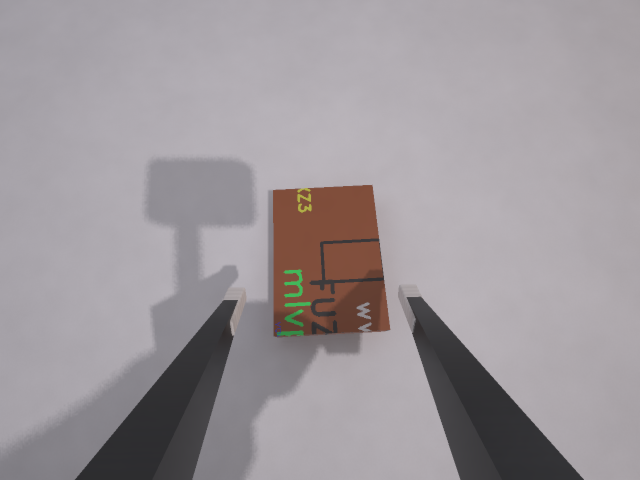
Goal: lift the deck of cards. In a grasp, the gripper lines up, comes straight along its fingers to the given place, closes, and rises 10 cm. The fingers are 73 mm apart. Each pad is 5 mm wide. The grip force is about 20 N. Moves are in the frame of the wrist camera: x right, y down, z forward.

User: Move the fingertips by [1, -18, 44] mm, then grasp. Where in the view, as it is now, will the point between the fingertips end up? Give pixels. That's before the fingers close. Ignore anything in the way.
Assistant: [323, 251]

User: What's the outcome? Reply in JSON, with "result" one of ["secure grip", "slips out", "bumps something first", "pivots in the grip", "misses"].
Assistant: {"result": "secure grip"}

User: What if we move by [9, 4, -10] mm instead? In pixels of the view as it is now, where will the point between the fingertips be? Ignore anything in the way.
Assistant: [342, 303]

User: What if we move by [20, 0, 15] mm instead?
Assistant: [359, 287]
